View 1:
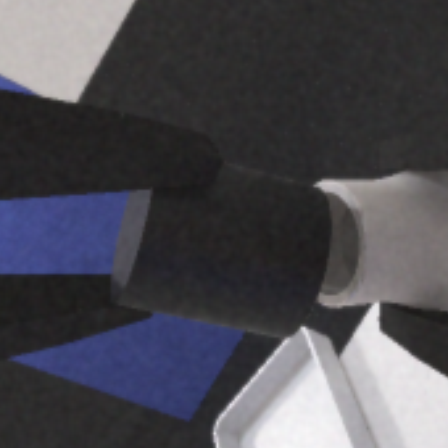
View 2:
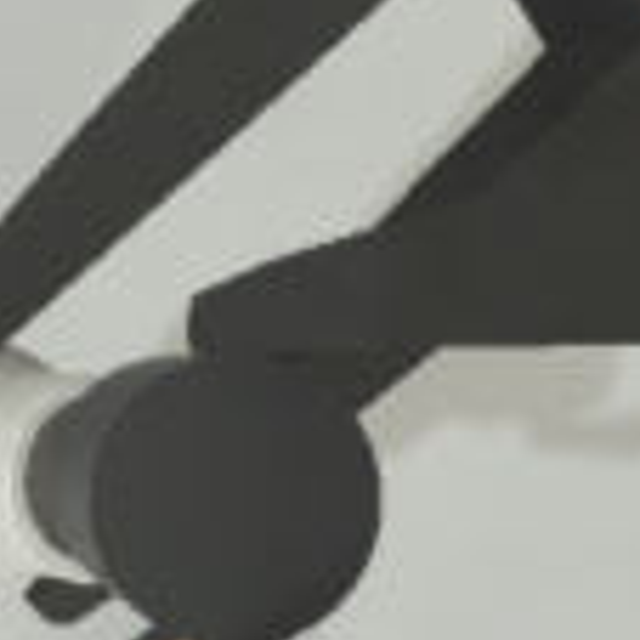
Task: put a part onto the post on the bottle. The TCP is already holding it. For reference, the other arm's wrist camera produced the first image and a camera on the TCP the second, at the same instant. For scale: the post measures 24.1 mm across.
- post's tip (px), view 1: (326, 243)
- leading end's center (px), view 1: (299, 261)
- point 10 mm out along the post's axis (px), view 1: (282, 245)
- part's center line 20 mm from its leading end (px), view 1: (193, 237)
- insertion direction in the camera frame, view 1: [0.84, 0.00, 0.54]
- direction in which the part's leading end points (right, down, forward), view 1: [0.93, 0.24, 0.28]
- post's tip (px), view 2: (99, 479)
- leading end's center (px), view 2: (171, 480)
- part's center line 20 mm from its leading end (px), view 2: (210, 493)
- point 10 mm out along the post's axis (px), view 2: (145, 484)
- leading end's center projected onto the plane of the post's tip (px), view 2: (130, 476)
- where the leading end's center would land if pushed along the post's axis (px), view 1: (336, 259)
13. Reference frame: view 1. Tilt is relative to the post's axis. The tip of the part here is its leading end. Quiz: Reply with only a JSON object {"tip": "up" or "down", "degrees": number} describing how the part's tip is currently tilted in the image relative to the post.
{"tip": "down", "degrees": 16}
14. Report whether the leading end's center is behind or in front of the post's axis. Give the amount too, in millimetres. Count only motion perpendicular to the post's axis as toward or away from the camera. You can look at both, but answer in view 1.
in front, 2.9 mm
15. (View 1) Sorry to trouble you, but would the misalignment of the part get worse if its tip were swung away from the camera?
No
